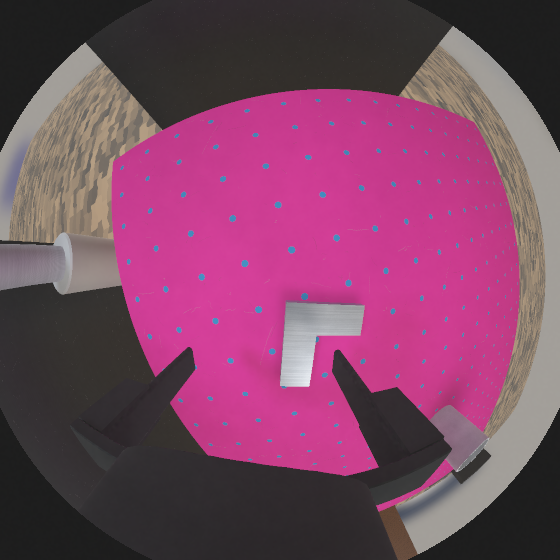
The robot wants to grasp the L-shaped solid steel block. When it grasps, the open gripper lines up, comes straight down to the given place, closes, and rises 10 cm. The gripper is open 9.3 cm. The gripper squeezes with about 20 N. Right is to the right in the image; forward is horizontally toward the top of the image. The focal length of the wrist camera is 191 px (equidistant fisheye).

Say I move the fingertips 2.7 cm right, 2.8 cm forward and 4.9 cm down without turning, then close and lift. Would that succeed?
No.

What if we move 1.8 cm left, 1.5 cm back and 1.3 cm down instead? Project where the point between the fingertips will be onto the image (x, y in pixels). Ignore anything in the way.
(239, 372)

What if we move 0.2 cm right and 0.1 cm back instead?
(264, 365)

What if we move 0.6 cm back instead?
(261, 372)

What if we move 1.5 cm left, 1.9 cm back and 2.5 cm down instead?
(246, 369)

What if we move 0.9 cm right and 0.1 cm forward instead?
(275, 363)

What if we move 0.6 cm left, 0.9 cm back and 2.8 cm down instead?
(257, 356)

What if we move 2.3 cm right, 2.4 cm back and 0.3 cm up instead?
(296, 395)
